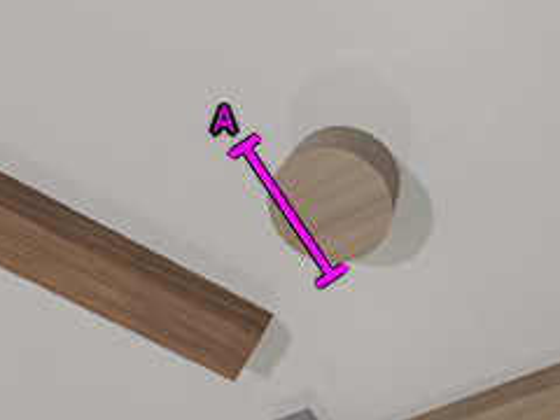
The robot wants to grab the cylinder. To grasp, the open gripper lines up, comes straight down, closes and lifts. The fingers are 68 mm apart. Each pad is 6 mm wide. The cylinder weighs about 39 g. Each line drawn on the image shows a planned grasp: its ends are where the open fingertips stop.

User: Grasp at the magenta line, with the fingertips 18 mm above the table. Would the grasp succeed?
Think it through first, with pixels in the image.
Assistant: Open fingertips: [244, 146] and [331, 275]
Way in: clear.
The fingers overlap it by 13 mm from their tips.
They only catch its edge, so the first finger pushes it aside.
Answer: No.
